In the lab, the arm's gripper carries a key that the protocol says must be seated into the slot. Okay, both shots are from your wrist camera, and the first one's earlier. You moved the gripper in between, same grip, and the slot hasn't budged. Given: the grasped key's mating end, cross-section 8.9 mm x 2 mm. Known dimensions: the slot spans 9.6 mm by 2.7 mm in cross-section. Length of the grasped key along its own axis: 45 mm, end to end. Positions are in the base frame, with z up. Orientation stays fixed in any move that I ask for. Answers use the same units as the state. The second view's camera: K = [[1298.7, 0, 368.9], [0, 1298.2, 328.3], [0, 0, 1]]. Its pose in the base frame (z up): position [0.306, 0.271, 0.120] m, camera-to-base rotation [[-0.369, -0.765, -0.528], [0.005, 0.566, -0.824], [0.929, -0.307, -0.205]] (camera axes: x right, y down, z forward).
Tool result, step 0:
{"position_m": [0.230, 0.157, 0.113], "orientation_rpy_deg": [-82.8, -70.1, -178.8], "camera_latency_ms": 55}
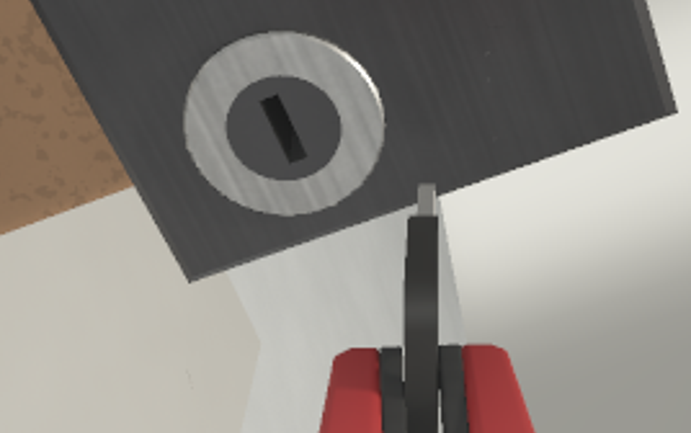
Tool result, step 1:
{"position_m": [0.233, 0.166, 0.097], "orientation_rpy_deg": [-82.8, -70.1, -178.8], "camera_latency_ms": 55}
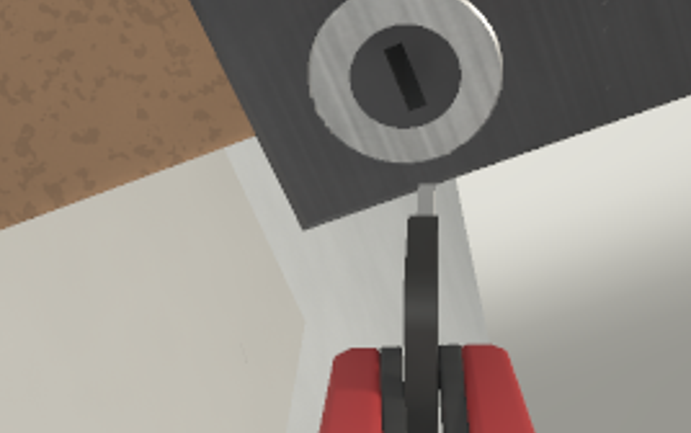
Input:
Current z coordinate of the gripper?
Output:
0.097
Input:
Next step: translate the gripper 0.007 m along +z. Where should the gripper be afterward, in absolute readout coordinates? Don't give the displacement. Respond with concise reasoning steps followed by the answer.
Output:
Now at [0.233, 0.166, 0.097]
Move by [0.000, 0.000, 0.007]
x: 0.233 + 0.000 = 0.233
y: 0.166 + 0.000 = 0.166
z: 0.097 + 0.007 = 0.104
Answer: [0.233, 0.166, 0.104]
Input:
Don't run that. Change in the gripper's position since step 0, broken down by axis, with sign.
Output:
[0.003, 0.009, -0.016]
